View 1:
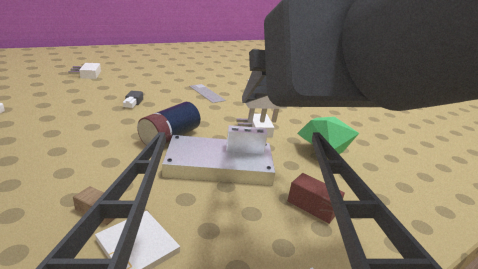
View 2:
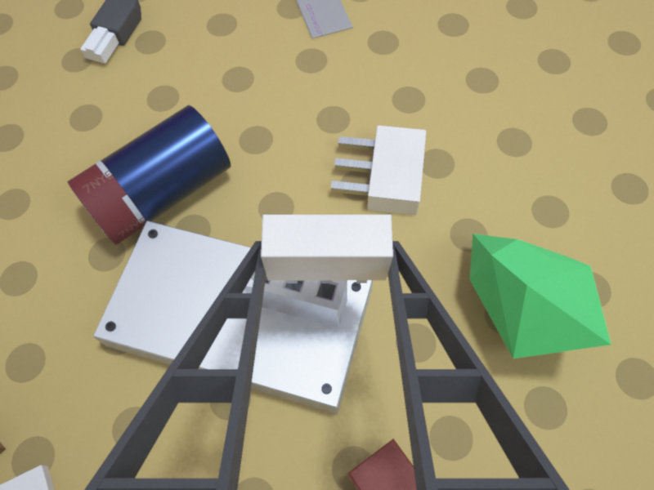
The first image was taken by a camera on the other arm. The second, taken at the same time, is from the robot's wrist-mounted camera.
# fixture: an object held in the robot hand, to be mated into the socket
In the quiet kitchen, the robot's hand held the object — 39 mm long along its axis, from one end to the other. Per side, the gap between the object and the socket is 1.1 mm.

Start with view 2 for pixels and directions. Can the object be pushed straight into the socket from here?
No. Tilt the object's top 4° away from the viewer, pivoting on its lower end. Roll it 16° clockwise, as seen from its top. Move the object 11.5 mm to the left and 4.5 mm away from the viewer. Then guide it straight in.
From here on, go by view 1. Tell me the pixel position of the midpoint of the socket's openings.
[247, 129]
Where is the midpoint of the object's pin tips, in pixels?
[261, 121]
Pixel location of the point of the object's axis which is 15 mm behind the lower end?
[265, 107]
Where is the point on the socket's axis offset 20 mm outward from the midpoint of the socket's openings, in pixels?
[250, 110]
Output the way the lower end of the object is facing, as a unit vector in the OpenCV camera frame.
[-0.15, 0.85, 0.50]
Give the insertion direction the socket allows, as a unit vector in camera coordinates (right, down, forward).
[-0.10, 0.88, 0.47]
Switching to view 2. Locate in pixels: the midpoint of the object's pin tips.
[327, 278]
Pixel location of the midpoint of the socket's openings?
[294, 281]
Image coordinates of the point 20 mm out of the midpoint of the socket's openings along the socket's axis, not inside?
[289, 259]
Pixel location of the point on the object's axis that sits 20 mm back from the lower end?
[327, 258]
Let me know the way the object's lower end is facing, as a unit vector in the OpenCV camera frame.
[0.00, 0.37, 0.93]
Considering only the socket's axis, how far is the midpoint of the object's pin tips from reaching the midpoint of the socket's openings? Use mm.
9.3 mm
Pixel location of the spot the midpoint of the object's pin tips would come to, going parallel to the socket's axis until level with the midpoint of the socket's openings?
[327, 287]
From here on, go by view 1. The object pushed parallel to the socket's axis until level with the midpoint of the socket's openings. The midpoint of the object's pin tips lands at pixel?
[260, 130]
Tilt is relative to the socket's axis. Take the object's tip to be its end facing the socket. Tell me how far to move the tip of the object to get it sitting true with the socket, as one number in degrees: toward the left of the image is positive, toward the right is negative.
-3°
